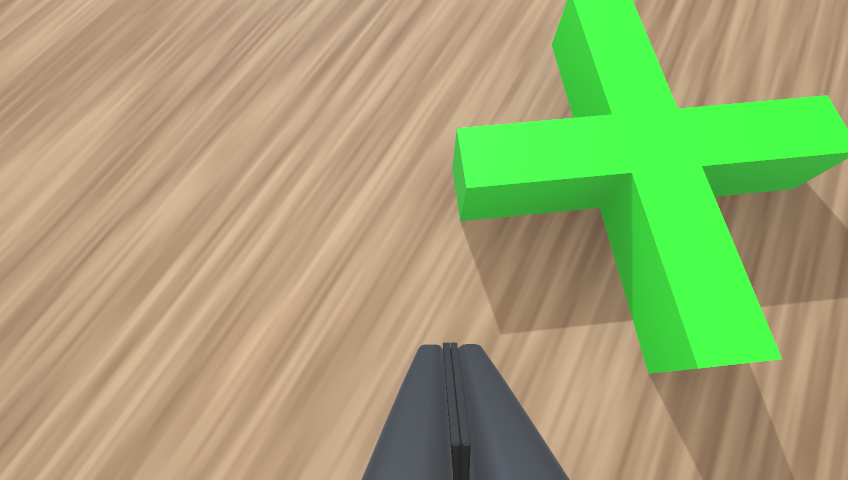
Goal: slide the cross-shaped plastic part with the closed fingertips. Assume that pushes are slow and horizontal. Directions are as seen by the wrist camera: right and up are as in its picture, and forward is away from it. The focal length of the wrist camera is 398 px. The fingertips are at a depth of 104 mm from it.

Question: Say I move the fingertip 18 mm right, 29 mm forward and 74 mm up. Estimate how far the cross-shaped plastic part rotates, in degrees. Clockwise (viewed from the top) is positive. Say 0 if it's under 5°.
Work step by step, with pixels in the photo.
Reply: The push goes from (449, 364) to (498, 115).
In the photo, it goes mostly up.
The center of mass is at (636, 160). Projected to the push's height, it's at (630, 167).
The push's line passes left of the center of mass.
Pushing up, left of the center of mass, turns it clockwise.
Answer: 32
